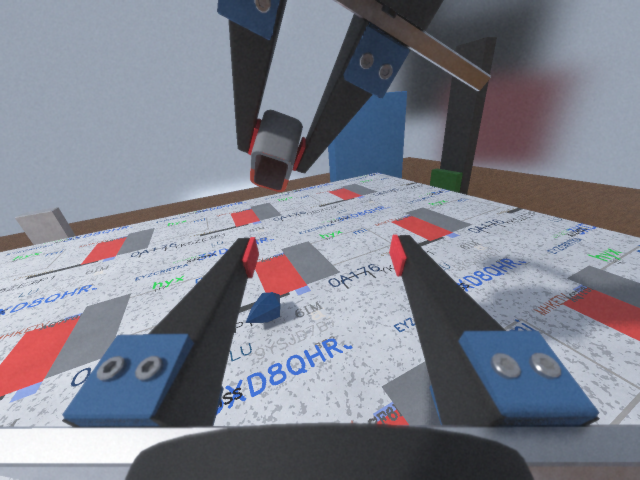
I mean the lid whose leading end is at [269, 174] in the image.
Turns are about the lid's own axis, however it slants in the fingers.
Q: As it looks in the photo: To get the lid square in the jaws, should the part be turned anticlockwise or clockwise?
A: clockwise
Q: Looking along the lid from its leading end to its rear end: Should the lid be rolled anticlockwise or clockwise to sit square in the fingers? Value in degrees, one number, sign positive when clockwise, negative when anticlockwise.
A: +6
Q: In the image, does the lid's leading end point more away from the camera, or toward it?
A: toward
